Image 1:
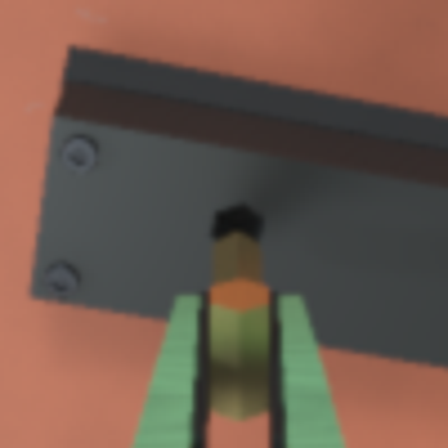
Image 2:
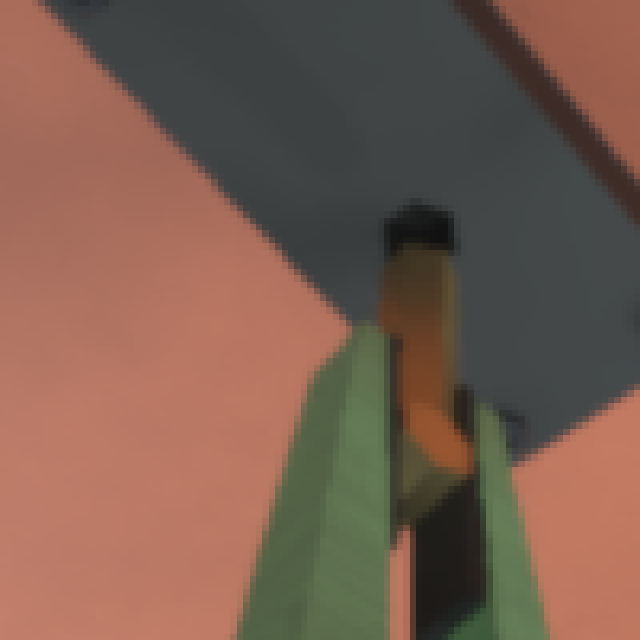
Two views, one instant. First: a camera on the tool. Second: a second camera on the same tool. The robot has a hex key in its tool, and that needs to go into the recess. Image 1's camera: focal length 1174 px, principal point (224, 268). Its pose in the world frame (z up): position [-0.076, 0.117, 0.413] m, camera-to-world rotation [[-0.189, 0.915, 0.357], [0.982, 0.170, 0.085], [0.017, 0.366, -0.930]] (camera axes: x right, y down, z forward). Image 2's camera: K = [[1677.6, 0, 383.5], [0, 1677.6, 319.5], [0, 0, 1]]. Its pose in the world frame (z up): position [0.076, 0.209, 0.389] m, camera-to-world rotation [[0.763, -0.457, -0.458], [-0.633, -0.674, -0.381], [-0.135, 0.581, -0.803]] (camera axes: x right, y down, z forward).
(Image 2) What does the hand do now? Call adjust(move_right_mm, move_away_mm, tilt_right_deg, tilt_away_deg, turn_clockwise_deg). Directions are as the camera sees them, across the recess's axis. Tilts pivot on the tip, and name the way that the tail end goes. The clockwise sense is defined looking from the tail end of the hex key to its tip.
adjust(-0.1, -0.1, 2, -1, 11)
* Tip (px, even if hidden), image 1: (236, 254)
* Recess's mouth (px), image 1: (237, 229)
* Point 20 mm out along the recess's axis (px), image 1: (237, 287)
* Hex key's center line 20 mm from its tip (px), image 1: (238, 314)
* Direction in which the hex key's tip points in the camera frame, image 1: [0.00, -0.47, 0.88]
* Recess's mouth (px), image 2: (420, 237)
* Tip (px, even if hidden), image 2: (420, 274)
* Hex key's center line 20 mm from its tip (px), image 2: (414, 368)
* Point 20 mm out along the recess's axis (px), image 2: (419, 321)
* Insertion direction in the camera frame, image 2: [0.02, -0.51, 0.86]
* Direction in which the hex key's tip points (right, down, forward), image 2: [0.05, -0.52, 0.85]
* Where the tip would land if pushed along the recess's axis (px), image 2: (420, 238)
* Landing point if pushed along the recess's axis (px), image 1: (237, 229)
